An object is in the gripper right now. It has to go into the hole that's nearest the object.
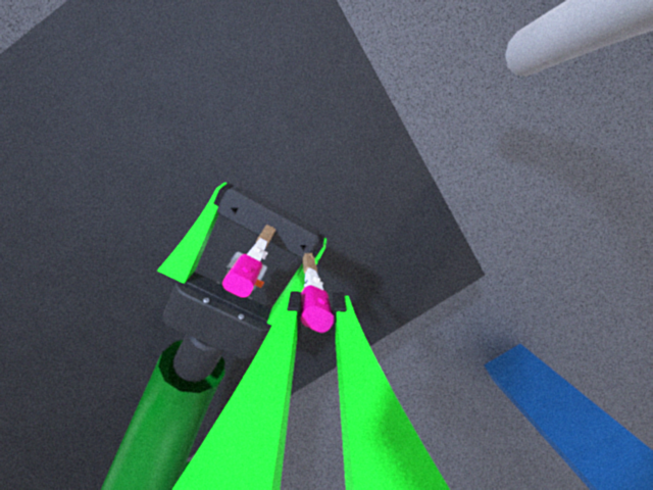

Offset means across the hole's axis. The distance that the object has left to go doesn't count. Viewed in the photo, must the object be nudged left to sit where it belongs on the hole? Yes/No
Yes

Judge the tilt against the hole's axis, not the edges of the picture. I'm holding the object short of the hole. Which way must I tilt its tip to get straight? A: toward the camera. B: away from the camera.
A

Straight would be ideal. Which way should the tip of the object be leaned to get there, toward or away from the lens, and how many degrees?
Toward the lens, 7°

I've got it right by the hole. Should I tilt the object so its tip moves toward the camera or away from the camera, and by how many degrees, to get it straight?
Tip toward the camera, 7°

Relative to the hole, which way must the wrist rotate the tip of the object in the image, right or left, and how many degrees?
Right, 4 degrees

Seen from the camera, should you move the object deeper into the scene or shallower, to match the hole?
Shallower
